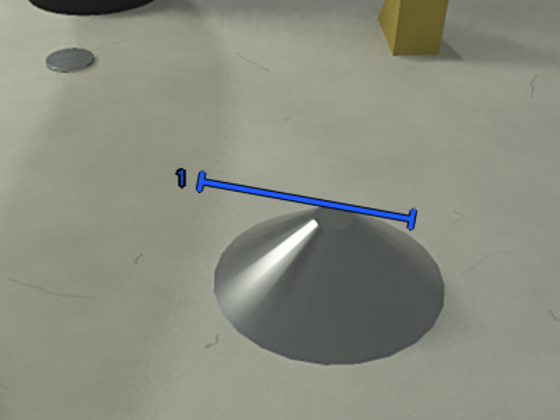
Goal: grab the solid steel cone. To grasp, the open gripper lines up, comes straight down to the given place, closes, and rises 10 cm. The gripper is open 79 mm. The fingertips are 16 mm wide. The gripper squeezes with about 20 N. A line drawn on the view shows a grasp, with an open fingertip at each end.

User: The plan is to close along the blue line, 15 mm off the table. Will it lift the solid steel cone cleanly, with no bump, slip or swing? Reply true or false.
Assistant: false
